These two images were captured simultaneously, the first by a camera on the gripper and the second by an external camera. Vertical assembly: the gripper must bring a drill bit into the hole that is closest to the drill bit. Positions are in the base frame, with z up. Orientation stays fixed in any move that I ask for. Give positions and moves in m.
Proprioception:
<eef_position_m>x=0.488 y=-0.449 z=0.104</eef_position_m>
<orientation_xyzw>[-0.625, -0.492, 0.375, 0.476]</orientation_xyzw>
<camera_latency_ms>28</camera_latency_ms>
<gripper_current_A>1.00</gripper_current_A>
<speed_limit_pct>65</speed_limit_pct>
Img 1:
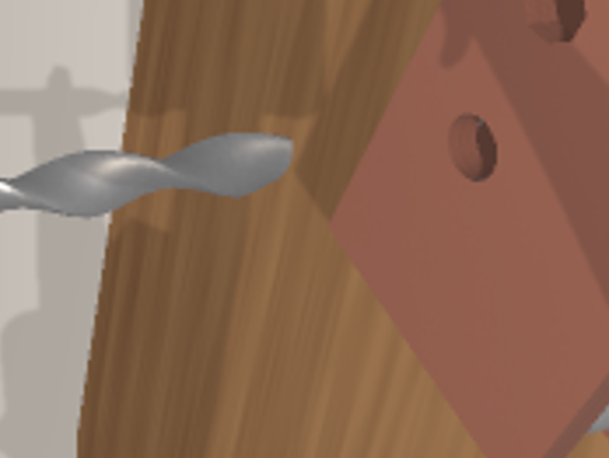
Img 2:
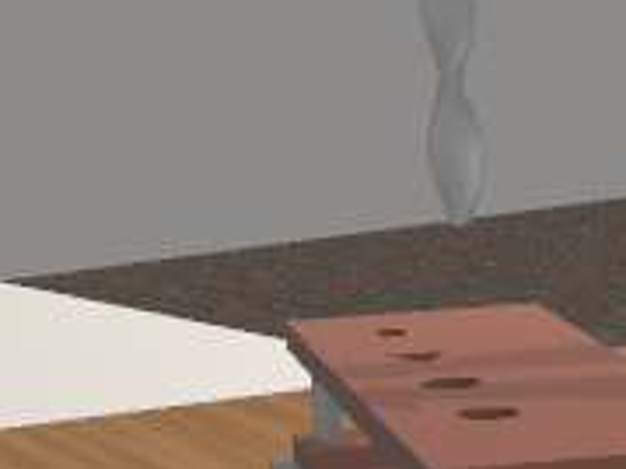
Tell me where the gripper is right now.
x=0.488 y=-0.449 z=0.104
